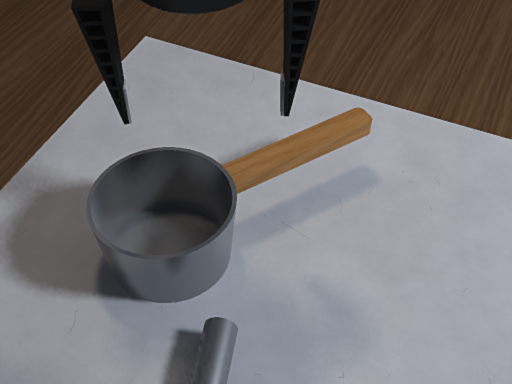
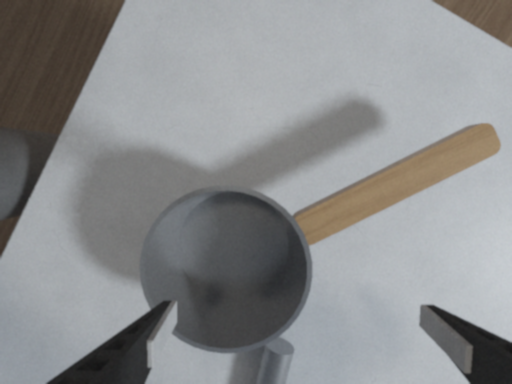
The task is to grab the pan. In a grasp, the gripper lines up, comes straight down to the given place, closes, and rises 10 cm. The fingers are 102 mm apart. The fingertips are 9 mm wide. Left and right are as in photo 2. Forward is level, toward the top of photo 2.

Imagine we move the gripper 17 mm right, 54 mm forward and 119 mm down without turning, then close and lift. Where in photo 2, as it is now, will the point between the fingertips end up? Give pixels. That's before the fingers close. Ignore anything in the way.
(302, 172)

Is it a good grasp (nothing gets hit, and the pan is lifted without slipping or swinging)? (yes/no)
no

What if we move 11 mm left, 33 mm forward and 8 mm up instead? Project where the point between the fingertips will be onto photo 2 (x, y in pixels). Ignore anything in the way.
(272, 240)

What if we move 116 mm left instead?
(26, 311)

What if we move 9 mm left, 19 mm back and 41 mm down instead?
(271, 311)
